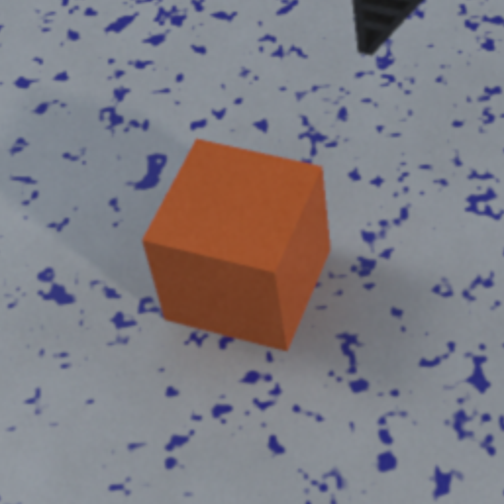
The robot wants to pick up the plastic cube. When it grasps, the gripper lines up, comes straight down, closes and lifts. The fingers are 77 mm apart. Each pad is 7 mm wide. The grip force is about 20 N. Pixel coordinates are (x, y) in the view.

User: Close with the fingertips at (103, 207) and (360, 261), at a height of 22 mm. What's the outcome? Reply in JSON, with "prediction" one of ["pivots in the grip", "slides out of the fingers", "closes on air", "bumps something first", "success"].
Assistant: {"prediction": "success"}
